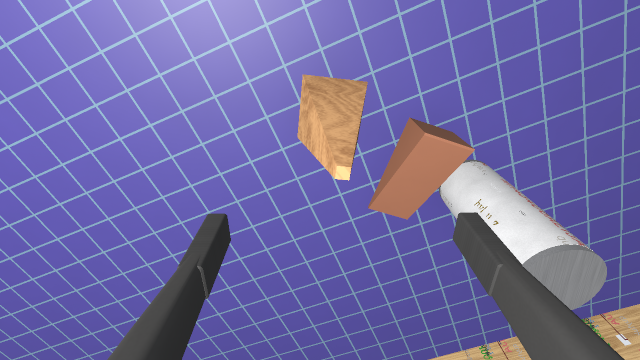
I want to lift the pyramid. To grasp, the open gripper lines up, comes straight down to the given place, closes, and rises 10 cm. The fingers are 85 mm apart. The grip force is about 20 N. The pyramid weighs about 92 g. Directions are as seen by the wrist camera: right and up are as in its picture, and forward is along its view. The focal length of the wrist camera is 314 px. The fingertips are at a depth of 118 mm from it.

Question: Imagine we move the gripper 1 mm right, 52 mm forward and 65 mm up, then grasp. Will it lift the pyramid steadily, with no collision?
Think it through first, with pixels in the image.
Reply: Open fingertips: (259, 93) and (416, 92)
Their height above the table: 101 mm
Way in: clear.
Between the pads: nothing. They close 20 mm to the side of it.
Answer: No

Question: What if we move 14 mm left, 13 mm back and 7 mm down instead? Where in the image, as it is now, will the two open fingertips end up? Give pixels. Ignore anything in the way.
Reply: (176, 254) and (428, 252)

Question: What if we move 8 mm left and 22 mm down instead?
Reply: (206, 285) and (432, 283)

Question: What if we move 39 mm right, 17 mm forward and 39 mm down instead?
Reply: (330, 313) and (527, 311)

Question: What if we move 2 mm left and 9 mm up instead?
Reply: (223, 204) and (448, 203)
